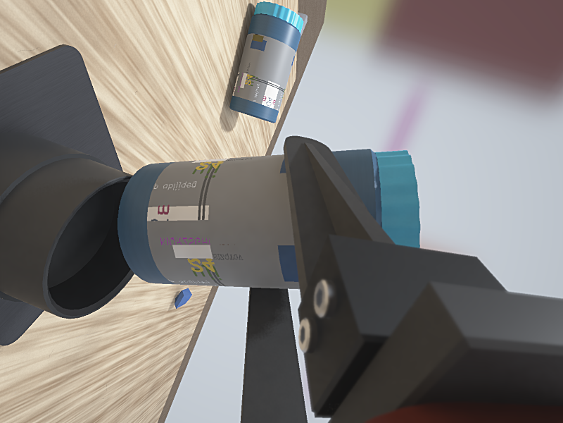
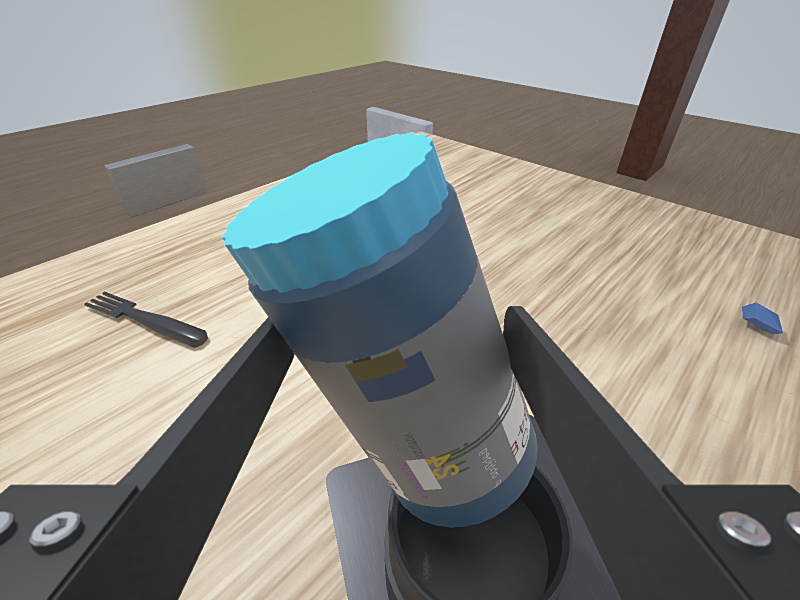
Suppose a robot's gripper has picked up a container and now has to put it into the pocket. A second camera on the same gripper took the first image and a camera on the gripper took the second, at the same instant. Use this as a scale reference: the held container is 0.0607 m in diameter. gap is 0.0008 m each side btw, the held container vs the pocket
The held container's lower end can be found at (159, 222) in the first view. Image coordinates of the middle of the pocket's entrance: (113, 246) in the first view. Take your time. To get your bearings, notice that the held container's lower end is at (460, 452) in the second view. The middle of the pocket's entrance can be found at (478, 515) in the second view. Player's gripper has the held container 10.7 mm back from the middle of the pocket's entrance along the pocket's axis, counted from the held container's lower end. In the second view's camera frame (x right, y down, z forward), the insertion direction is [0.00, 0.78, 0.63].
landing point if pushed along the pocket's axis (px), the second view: (458, 466)
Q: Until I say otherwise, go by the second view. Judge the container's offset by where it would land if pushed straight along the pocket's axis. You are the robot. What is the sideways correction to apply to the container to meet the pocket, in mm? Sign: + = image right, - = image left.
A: +11.4 mm
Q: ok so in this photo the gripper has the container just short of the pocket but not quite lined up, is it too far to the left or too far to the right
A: too far to the left
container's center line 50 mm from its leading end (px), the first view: (251, 221)
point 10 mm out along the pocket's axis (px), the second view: (481, 503)
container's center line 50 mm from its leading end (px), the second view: (418, 367)
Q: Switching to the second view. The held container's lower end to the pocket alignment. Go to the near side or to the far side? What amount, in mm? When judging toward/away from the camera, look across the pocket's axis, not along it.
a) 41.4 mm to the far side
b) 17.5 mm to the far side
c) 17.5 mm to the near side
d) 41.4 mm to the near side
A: c
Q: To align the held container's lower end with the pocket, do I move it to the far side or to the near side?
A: near side
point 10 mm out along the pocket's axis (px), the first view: (131, 253)
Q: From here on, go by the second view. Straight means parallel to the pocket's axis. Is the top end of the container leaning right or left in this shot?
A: Left.
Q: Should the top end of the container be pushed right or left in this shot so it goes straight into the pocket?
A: Right.
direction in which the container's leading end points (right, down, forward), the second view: [0.37, 0.77, 0.53]
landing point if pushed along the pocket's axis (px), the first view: (140, 215)
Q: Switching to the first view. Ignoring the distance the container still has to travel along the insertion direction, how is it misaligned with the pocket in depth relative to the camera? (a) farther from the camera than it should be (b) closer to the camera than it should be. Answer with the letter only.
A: a
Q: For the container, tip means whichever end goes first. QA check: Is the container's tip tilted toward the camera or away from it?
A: The tip is tilted 13° away from the camera.
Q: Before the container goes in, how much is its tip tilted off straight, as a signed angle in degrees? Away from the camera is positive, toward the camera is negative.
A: +13°
